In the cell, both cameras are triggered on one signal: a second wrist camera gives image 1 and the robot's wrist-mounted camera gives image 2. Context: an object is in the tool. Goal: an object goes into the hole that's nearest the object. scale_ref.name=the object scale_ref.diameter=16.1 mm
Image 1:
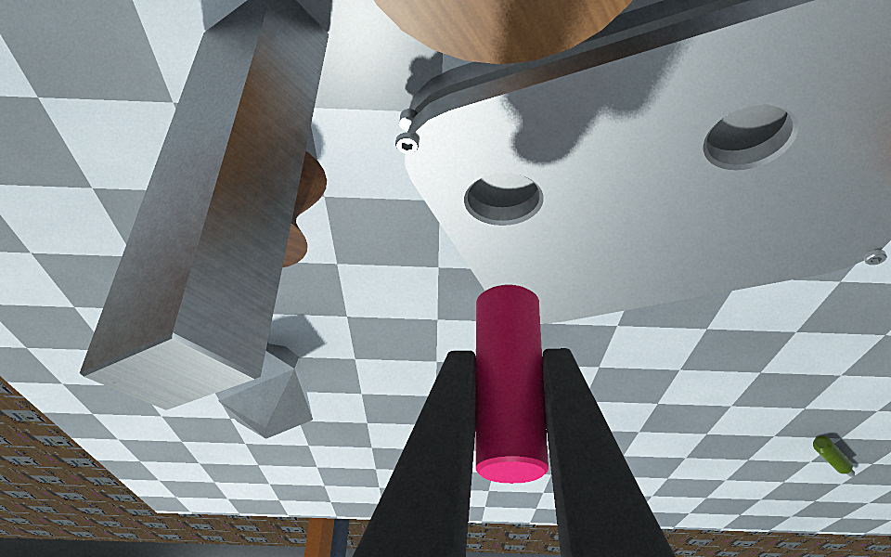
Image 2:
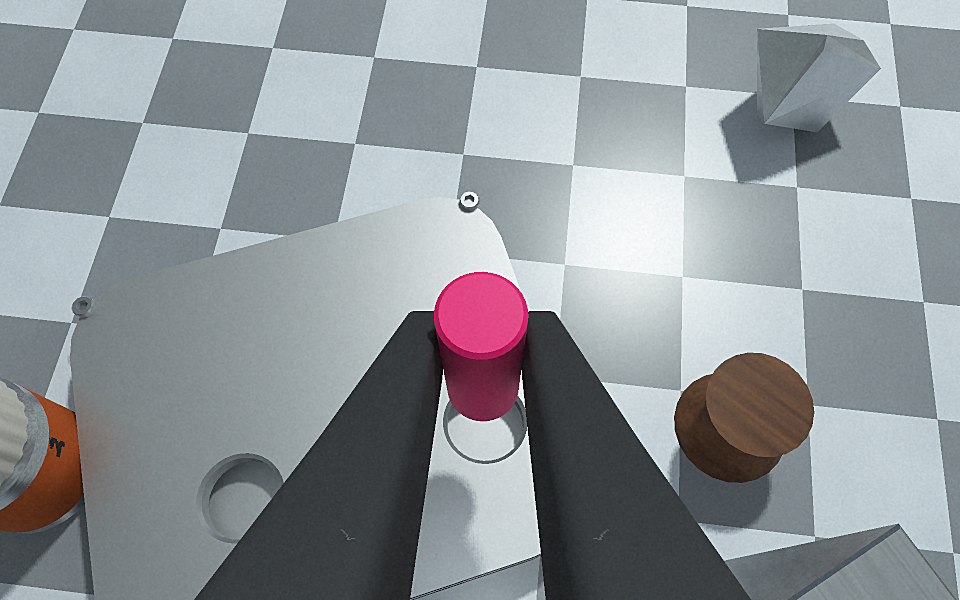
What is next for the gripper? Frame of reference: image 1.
It's lined up and straight, so guide it straight in.

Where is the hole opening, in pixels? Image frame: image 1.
x=503, y=200

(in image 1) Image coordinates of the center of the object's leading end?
x=507, y=300

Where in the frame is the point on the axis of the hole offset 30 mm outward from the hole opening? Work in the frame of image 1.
x=505, y=288

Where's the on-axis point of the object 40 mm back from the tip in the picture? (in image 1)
x=511, y=451

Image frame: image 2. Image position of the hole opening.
x=485, y=421

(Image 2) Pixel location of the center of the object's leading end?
x=483, y=387

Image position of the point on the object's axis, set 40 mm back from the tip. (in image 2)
x=481, y=323

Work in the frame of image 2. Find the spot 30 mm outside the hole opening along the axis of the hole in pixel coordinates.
x=484, y=390

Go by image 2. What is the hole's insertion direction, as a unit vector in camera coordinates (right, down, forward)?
[0.00, 0.39, 0.92]

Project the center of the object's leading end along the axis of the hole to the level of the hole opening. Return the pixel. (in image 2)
x=483, y=422

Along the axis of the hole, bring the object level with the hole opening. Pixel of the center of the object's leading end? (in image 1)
x=504, y=199

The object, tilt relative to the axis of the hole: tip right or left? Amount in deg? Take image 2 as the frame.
0.0°
